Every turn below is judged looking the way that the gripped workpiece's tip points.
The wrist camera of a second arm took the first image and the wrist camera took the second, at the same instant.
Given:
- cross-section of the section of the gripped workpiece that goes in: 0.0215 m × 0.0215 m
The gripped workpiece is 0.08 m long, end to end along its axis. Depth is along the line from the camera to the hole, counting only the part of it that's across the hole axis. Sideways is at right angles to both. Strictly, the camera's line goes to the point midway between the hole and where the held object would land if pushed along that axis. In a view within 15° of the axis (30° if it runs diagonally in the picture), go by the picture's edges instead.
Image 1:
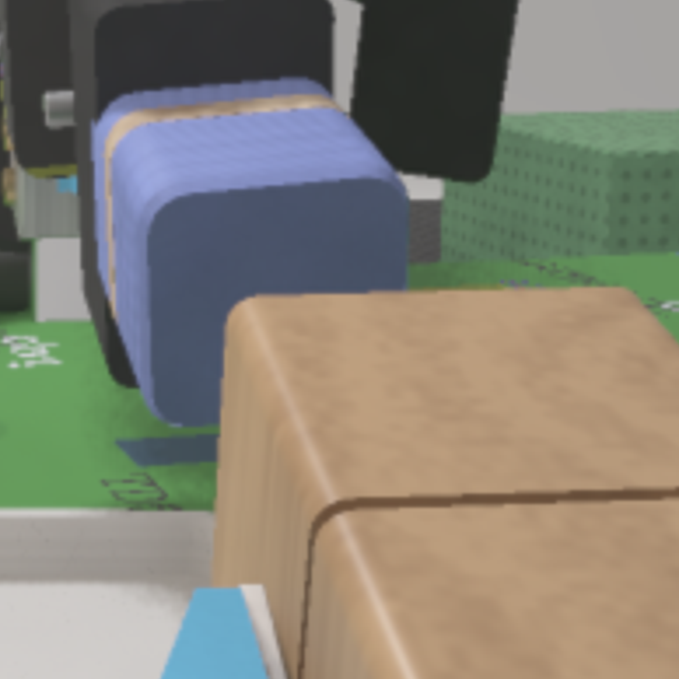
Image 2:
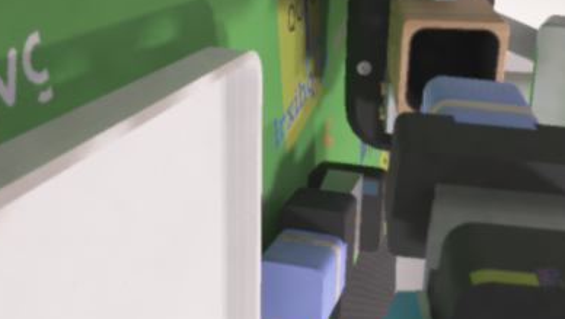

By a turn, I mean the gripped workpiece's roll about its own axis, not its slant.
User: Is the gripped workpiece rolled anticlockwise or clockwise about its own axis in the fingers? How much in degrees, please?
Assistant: Clockwise, 4°
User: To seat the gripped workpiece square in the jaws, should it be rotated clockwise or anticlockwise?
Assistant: Anticlockwise
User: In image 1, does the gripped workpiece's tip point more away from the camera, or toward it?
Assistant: Toward
